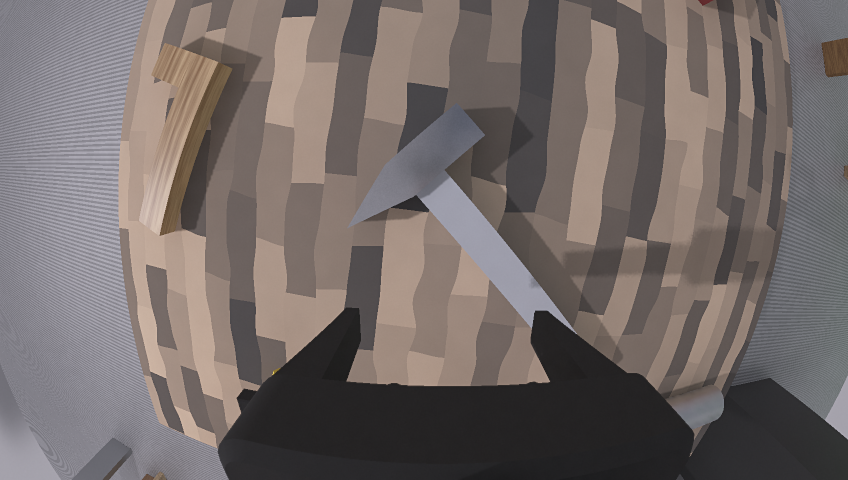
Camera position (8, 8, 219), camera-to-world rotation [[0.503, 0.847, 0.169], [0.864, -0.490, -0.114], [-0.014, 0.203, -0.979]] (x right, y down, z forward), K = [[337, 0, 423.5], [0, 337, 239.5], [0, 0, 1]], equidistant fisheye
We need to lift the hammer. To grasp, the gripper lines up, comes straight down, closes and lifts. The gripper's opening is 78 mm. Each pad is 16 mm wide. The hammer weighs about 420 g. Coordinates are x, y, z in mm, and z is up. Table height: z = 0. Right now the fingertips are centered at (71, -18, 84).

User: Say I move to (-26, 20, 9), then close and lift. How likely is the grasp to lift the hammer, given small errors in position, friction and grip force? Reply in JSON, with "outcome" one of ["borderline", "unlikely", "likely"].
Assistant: {"outcome": "unlikely"}
